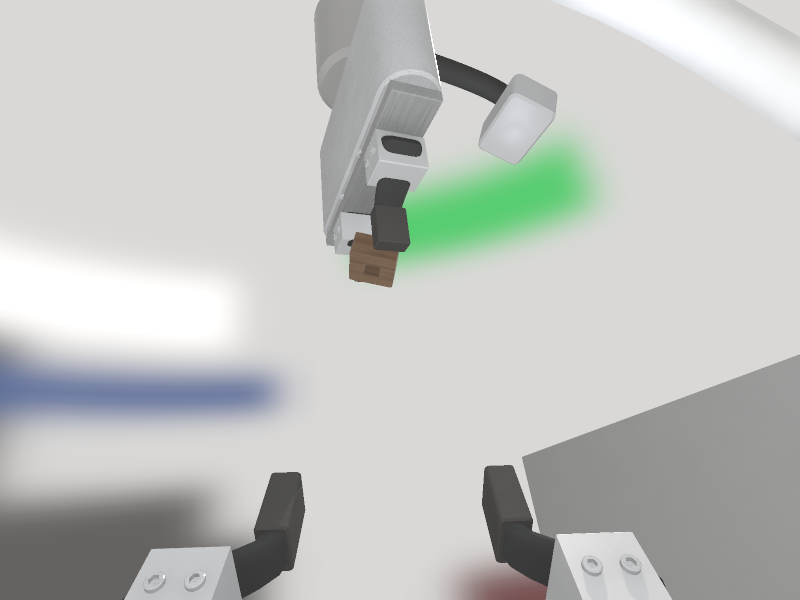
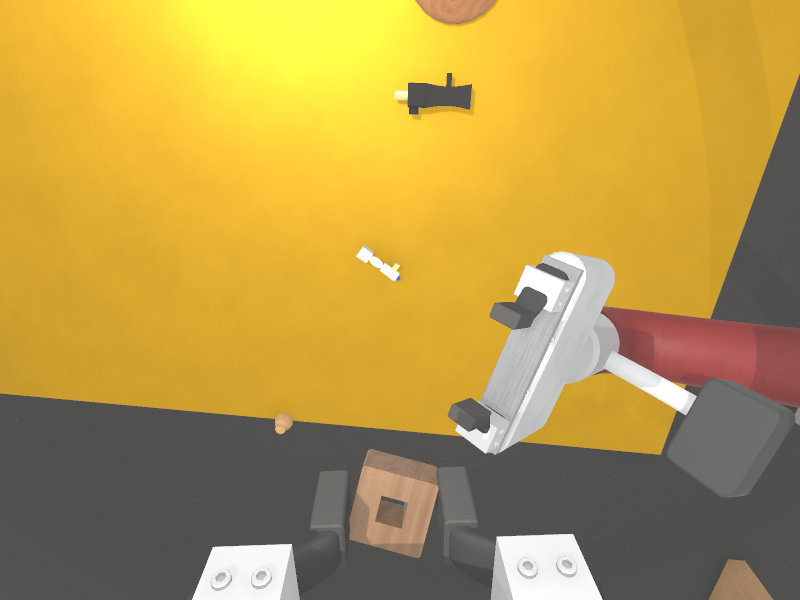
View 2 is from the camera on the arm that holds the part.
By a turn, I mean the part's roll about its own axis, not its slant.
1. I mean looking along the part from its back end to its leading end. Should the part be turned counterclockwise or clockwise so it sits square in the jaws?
counterclockwise
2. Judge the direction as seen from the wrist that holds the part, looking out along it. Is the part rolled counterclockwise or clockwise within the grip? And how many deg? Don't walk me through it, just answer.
clockwise, 15 degrees
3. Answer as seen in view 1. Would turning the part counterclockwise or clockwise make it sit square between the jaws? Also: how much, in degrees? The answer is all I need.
clockwise, 15 degrees
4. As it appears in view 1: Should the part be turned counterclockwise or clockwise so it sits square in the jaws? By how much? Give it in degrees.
clockwise, 15 degrees
